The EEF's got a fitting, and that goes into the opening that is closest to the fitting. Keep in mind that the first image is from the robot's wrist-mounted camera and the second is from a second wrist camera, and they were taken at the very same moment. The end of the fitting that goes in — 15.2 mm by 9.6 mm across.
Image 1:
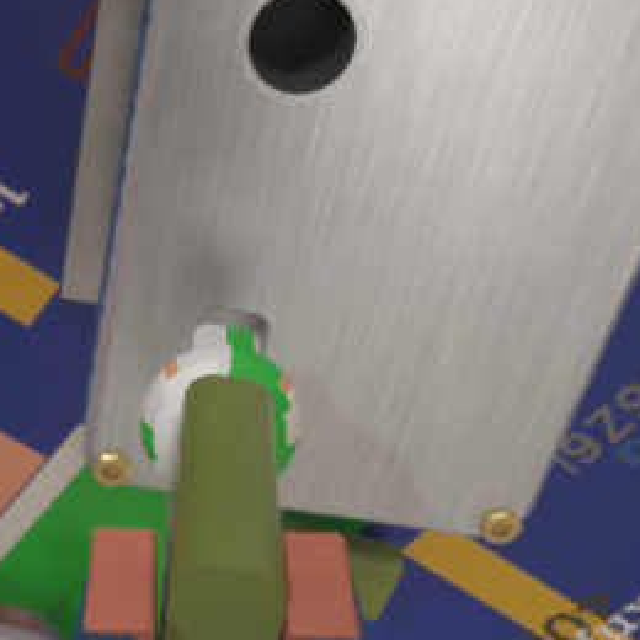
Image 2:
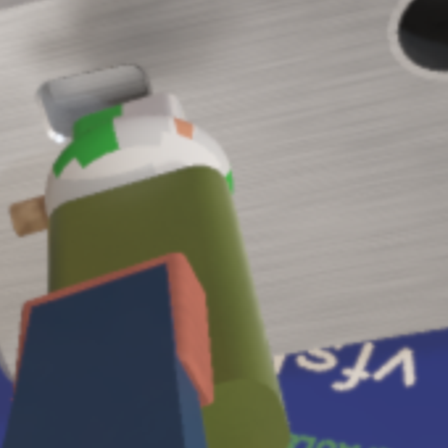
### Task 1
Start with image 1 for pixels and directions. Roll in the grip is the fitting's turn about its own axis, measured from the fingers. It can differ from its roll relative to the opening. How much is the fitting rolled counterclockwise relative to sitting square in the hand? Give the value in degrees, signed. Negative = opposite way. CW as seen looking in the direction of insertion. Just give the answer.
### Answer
-7

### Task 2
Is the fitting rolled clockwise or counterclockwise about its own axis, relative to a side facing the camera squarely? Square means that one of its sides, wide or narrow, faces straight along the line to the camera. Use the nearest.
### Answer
clockwise

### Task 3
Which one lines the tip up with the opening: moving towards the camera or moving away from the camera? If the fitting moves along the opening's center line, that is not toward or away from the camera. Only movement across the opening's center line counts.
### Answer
away

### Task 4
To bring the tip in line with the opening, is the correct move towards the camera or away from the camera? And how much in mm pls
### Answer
away, 6 mm

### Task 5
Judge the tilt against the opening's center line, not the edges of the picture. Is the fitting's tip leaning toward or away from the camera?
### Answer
It's leaning away from the camera.

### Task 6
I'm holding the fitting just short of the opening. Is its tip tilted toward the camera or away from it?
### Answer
Away from the camera.

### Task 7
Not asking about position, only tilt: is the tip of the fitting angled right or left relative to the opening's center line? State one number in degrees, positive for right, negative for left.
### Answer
1
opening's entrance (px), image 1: [227, 356]
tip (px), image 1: [220, 370]
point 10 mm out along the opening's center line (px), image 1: [229, 392]
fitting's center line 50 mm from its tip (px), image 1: [217, 599]
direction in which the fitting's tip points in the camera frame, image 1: [0.10, -0.47, 0.88]
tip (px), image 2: [131, 132]
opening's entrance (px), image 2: [96, 104]
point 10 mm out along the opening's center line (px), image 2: [94, 142]
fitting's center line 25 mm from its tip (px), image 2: [143, 238]
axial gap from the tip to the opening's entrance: 14 mm
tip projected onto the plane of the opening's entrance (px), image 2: [130, 80]
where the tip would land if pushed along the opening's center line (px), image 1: [218, 322]
